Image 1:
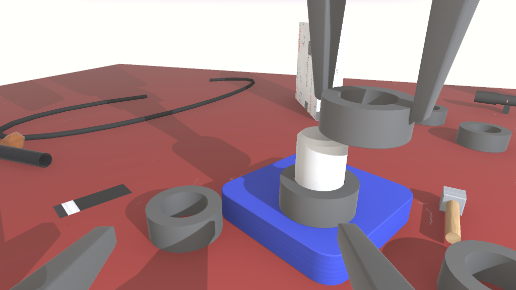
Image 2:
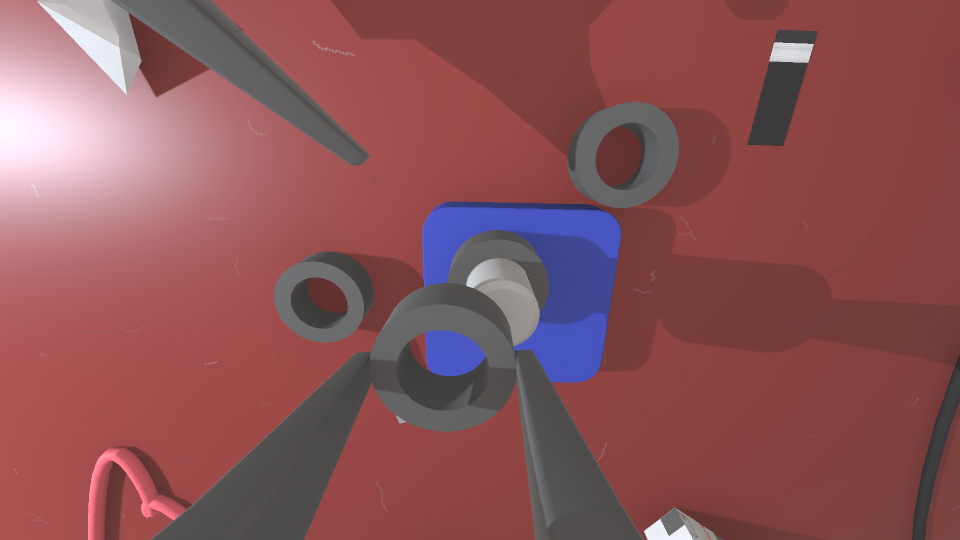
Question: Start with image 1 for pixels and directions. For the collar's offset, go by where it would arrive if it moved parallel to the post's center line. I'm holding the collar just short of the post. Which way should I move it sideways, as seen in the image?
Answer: Left.
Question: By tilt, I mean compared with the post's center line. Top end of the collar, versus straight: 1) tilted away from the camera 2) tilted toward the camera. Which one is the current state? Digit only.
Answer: 2
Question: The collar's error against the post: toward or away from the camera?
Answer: Toward
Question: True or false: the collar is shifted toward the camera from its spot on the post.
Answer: True
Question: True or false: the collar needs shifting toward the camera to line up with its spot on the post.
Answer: False
